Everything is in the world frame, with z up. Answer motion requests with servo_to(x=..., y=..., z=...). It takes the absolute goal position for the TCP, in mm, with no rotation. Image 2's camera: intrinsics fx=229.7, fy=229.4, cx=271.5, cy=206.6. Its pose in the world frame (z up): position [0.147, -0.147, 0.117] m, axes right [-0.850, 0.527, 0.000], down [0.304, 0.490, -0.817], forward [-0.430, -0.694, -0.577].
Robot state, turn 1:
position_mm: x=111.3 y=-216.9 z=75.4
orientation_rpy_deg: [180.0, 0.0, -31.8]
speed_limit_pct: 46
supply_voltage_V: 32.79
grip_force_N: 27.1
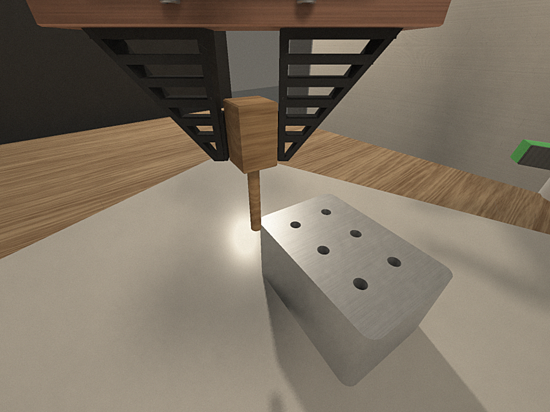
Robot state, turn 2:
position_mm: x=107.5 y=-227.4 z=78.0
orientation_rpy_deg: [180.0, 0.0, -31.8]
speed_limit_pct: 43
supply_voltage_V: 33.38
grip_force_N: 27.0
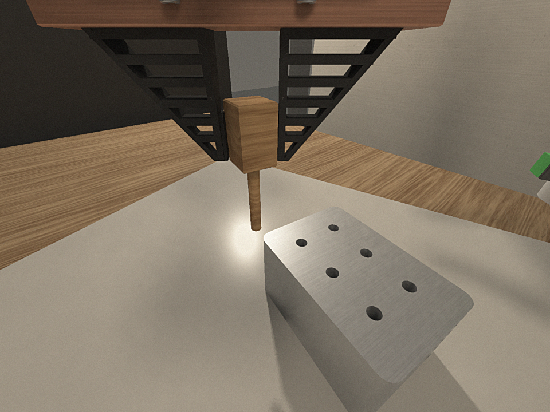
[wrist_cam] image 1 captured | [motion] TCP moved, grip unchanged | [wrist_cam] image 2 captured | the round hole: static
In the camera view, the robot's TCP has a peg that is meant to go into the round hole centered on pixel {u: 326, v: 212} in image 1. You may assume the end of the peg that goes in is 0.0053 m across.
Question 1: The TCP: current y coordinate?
-227.4 mm

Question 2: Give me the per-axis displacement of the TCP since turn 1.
x=-3.8 y=-10.5 z=2.6
